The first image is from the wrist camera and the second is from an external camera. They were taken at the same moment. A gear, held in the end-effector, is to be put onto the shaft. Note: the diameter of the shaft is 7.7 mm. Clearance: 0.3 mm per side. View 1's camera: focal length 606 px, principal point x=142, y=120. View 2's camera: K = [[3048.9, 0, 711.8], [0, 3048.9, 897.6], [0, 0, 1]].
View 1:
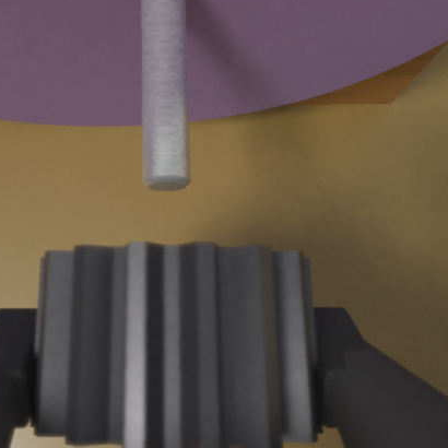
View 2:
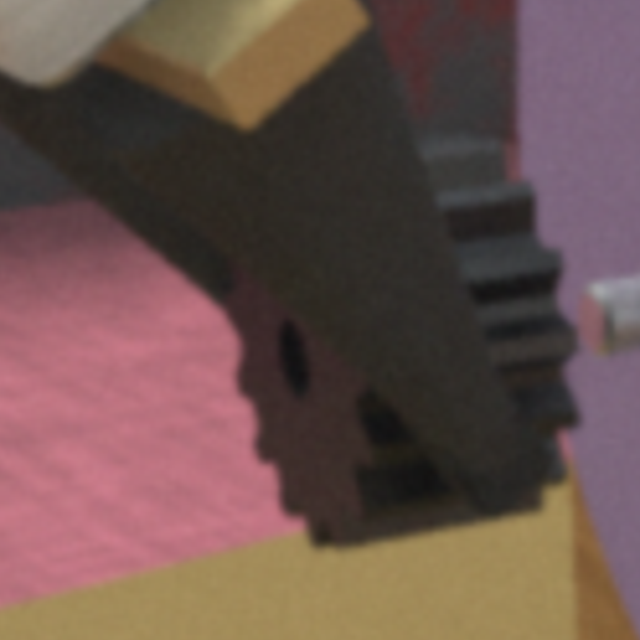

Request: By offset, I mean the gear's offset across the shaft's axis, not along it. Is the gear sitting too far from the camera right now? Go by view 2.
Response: No
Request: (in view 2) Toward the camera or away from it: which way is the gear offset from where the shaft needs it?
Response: Toward
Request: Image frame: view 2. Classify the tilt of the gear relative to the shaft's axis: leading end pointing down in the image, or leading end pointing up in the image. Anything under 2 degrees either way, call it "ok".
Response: ok
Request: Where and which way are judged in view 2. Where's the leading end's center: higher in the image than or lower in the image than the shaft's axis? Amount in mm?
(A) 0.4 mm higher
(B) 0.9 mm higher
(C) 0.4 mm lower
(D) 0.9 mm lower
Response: B
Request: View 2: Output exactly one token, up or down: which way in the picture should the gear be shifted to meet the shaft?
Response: down
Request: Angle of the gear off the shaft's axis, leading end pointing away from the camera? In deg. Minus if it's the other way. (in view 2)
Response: -1.1
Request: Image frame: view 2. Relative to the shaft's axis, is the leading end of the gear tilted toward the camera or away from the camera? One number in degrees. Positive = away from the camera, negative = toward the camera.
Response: -1.1
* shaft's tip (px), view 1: x=166, y=186
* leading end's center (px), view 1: x=173, y=259
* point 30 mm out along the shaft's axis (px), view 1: x=169, y=394
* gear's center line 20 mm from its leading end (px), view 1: x=174, y=406
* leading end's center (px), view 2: x=496, y=326
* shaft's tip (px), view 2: x=591, y=321
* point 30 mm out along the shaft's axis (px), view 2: x=329, y=358
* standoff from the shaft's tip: 11.5 mm
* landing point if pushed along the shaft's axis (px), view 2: x=595, y=312
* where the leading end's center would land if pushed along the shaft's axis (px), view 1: x=172, y=184
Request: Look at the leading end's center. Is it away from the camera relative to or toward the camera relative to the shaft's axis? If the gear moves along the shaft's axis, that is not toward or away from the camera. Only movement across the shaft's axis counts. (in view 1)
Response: toward
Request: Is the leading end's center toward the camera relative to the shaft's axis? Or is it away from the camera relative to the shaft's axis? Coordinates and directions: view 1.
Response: toward
